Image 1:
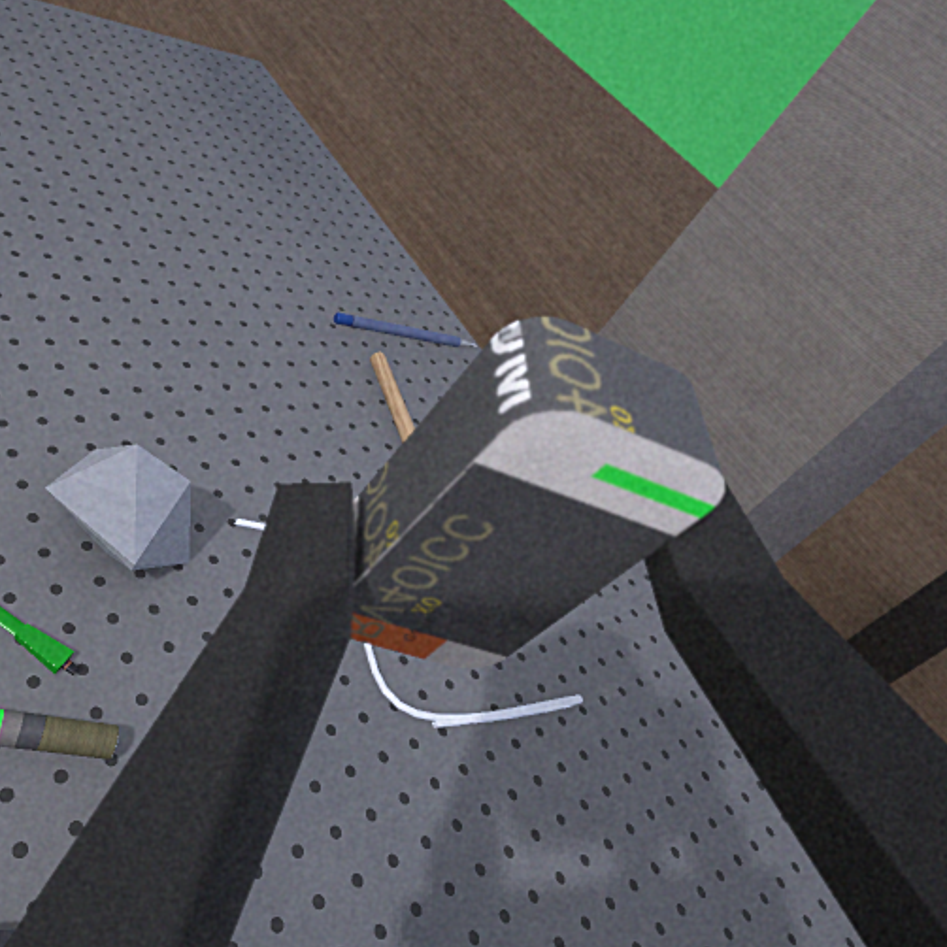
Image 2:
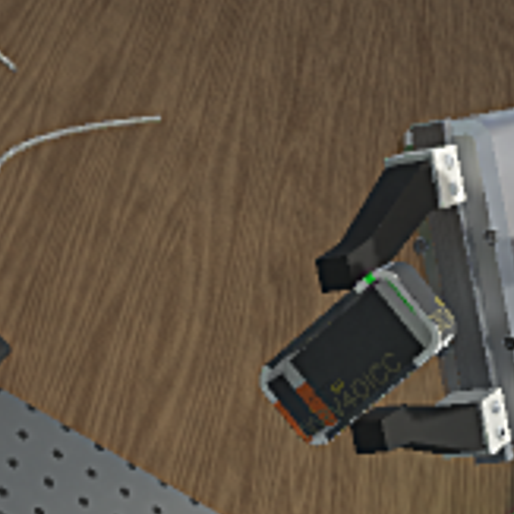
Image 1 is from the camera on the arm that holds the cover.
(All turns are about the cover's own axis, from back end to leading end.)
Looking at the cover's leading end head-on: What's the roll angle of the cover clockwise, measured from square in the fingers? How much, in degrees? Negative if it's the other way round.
-30.3

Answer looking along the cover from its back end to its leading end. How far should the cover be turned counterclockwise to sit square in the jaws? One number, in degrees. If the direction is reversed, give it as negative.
30.3

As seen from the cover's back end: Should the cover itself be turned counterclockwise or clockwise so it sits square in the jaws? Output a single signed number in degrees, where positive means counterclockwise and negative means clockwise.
30.3

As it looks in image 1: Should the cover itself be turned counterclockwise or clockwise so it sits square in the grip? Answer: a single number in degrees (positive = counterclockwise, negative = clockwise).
30.3
